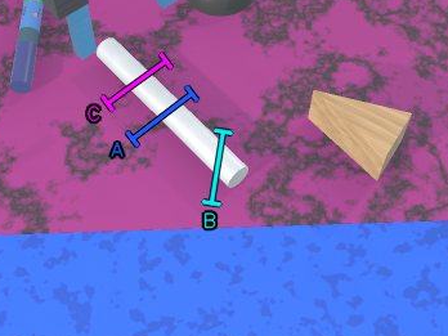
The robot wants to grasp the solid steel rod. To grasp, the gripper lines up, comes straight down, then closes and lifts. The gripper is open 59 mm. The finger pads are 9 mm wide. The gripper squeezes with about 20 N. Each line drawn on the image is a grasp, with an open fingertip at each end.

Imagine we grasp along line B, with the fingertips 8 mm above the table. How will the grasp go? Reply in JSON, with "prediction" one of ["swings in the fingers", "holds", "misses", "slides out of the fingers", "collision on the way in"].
{"prediction": "swings in the fingers"}
